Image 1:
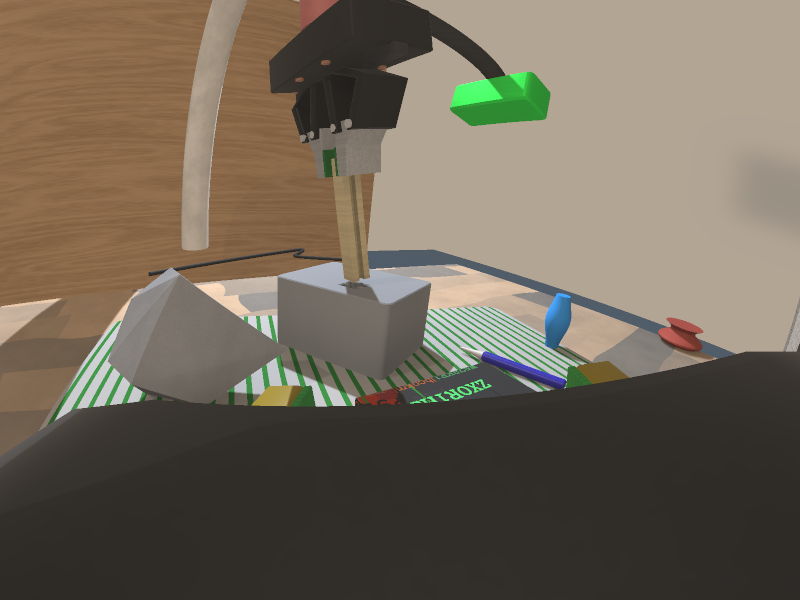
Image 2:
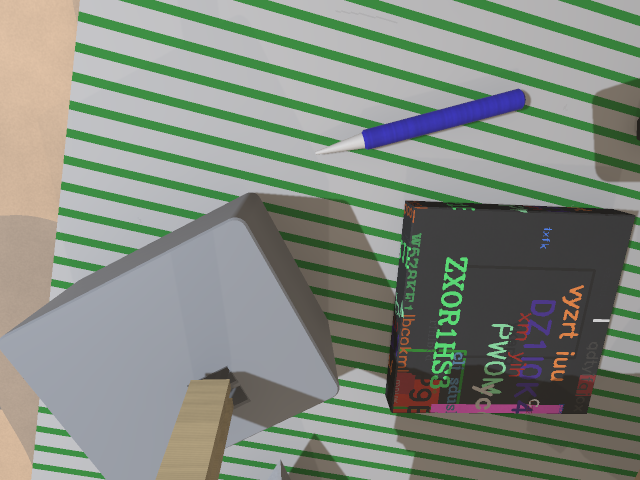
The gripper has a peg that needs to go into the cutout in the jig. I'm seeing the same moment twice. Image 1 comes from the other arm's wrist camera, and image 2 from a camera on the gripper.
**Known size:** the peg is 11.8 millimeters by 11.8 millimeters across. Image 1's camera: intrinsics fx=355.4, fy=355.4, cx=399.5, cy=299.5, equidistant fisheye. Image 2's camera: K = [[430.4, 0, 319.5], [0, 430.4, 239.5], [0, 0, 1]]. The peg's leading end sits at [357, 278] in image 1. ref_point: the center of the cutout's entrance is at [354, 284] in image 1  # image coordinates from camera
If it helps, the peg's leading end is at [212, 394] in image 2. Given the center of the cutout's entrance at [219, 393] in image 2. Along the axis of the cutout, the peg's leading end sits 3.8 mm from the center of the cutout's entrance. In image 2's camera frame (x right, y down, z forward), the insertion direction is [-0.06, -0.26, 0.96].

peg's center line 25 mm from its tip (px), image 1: [352, 239]
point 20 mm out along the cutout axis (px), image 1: [356, 253]
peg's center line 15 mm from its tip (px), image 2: [201, 435]
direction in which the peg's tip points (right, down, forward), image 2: [-0.01, -0.44, 0.90]
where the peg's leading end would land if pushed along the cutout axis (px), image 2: [214, 386]
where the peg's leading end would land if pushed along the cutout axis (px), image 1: [356, 284]

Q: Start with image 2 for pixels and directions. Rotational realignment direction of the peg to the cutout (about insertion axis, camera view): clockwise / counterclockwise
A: counterclockwise

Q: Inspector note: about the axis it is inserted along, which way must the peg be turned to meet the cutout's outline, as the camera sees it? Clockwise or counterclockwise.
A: counterclockwise

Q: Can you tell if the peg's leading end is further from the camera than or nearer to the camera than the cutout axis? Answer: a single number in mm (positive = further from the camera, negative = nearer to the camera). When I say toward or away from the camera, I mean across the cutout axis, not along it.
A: -2.0

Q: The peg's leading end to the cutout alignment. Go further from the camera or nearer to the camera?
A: further

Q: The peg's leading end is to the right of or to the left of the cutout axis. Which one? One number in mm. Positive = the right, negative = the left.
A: -1.9

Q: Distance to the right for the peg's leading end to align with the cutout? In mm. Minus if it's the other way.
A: 1.9

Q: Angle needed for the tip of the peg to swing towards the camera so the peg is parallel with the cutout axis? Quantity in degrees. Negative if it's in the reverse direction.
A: -11

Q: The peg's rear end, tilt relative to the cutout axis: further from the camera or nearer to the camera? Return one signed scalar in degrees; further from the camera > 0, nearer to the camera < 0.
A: 11
